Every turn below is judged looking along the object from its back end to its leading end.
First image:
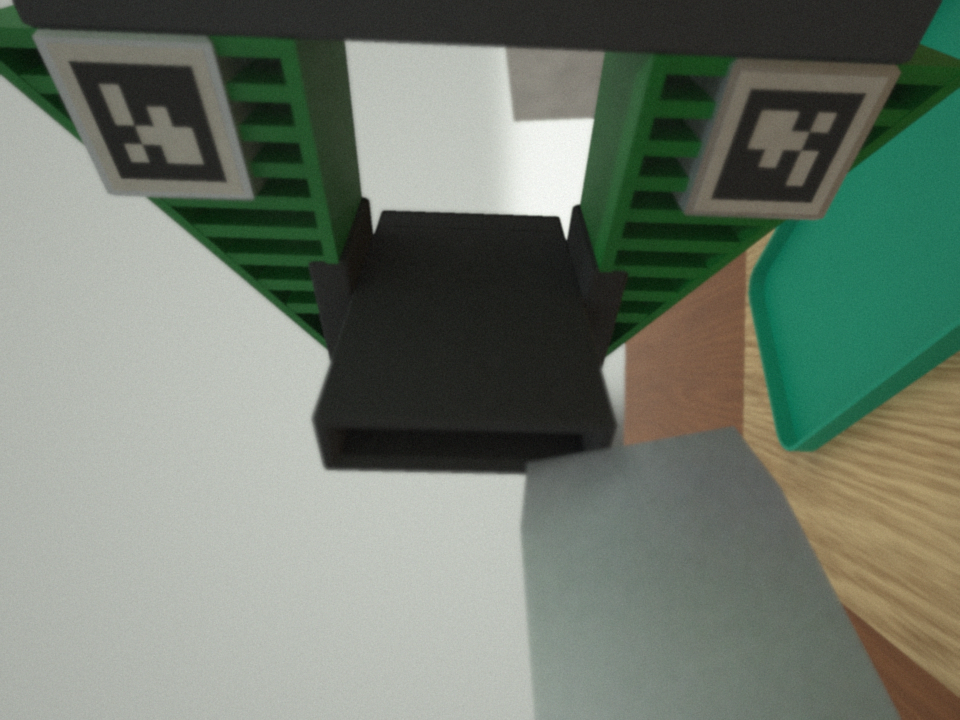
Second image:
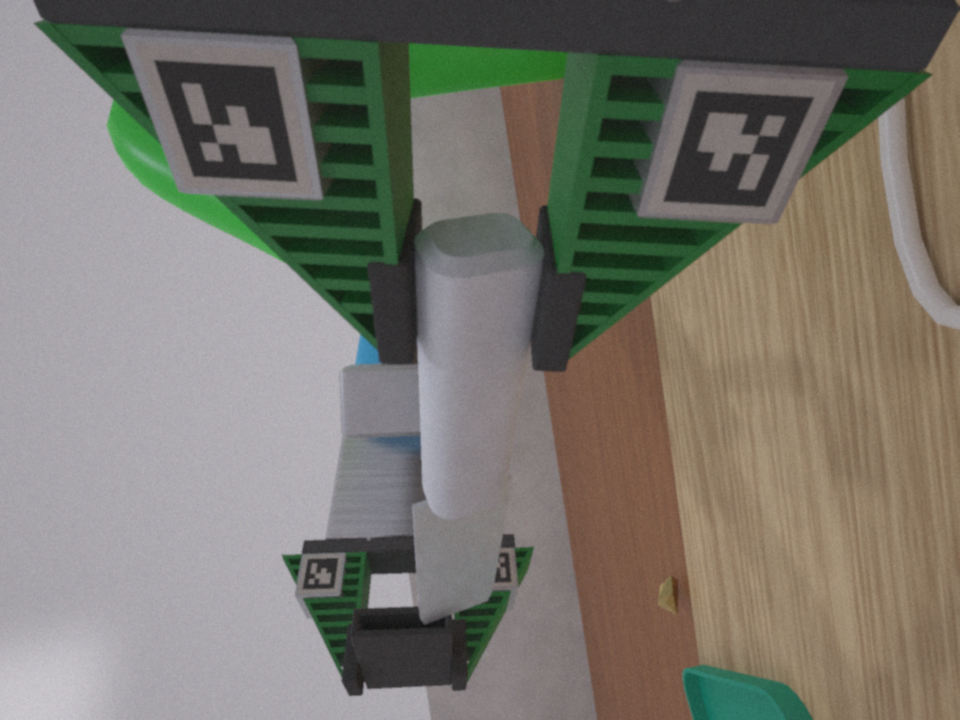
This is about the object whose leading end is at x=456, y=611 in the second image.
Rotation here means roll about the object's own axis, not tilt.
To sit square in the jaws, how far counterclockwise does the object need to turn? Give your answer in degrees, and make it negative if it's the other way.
-23
